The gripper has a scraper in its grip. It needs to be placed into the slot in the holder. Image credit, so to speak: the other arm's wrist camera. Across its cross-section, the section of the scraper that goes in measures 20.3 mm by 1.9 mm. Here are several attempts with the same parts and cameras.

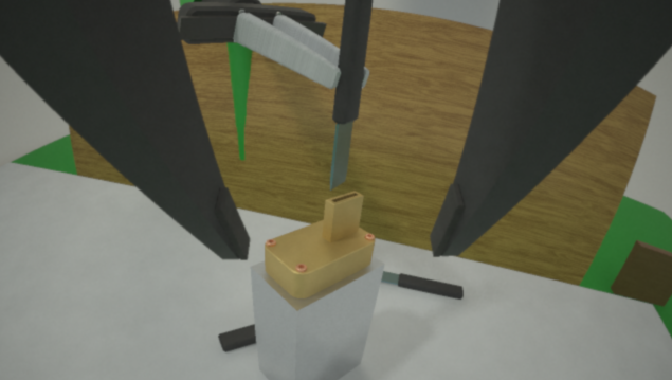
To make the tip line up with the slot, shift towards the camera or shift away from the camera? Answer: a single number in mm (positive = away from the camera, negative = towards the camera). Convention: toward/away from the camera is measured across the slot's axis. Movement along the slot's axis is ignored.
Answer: -2

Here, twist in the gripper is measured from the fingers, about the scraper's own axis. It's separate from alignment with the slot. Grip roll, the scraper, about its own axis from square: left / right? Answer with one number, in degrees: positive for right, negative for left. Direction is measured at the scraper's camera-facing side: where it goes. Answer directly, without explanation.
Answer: 19

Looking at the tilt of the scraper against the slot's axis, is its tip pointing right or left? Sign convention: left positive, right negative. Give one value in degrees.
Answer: 0

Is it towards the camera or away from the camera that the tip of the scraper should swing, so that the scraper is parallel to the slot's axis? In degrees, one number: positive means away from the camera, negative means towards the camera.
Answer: 0

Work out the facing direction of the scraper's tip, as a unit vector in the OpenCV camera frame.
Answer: [-0.10, 0.83, 0.55]

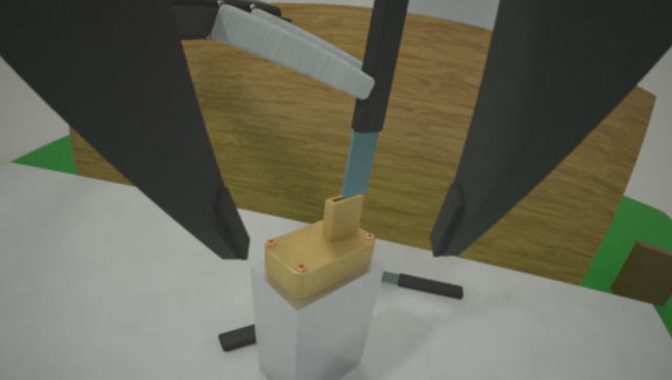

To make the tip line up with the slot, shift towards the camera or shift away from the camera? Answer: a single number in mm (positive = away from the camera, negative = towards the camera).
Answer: 4

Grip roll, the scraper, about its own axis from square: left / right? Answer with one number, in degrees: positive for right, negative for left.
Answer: -27

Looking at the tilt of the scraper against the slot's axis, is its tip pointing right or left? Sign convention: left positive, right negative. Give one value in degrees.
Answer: 3

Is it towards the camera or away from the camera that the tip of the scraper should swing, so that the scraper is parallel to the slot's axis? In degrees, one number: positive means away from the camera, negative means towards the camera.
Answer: 0

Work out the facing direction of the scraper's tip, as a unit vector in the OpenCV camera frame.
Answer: [-0.16, 0.82, 0.55]

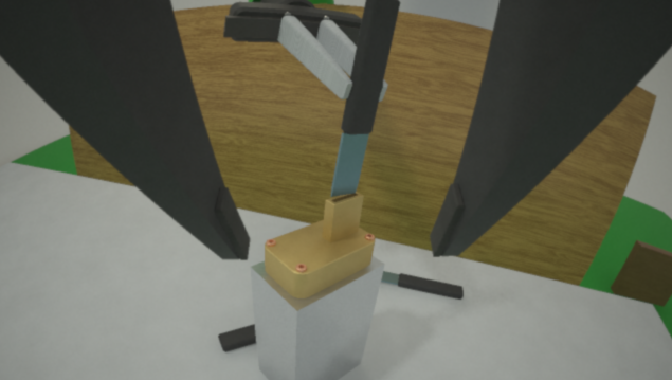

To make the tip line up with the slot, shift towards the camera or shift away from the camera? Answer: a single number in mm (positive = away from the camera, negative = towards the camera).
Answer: -2

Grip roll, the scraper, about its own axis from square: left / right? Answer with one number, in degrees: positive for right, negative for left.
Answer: 9

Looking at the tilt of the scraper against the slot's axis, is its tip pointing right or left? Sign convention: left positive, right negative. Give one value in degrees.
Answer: 4

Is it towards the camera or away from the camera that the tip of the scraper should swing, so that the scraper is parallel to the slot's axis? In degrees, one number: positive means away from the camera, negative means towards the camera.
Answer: -1

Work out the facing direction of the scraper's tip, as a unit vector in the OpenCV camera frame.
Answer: [-0.17, 0.81, 0.56]

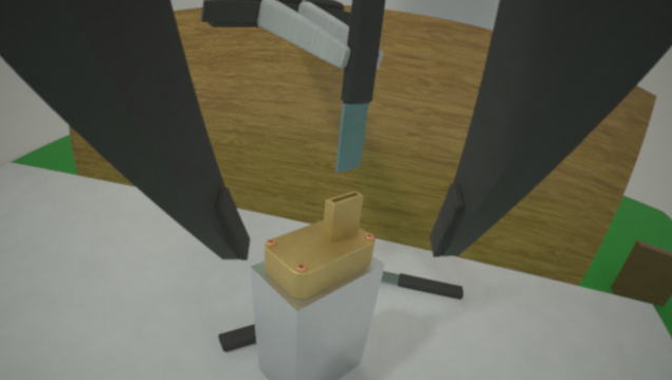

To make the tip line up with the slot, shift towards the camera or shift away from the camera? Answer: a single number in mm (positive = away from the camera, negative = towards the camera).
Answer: 0

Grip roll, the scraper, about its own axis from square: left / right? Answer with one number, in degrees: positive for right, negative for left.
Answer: 9

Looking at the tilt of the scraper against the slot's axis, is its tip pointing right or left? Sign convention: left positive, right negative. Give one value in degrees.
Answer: 0

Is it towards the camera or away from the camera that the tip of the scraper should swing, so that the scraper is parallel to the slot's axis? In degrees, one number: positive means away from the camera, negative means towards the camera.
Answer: 0

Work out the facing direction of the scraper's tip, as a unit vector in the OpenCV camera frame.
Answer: [-0.10, 0.83, 0.55]

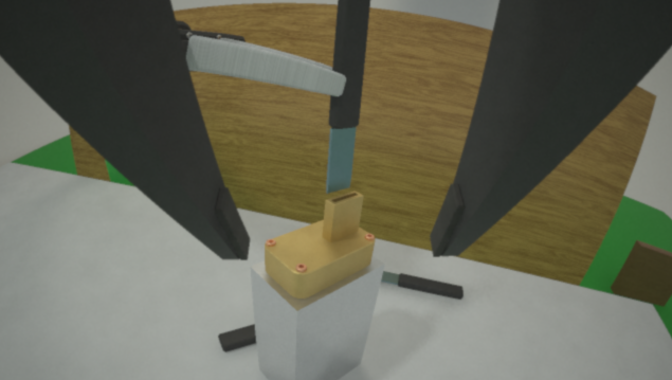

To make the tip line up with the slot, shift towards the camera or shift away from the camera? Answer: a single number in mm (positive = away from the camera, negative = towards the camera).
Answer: -5

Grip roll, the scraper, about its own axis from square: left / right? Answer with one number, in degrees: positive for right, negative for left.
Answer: -30

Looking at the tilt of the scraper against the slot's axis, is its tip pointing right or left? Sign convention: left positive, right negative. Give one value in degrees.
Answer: -2

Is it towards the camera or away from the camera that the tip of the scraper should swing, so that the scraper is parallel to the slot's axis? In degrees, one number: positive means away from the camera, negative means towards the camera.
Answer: 2

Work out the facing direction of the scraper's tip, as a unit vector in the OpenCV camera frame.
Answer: [-0.08, 0.85, 0.52]
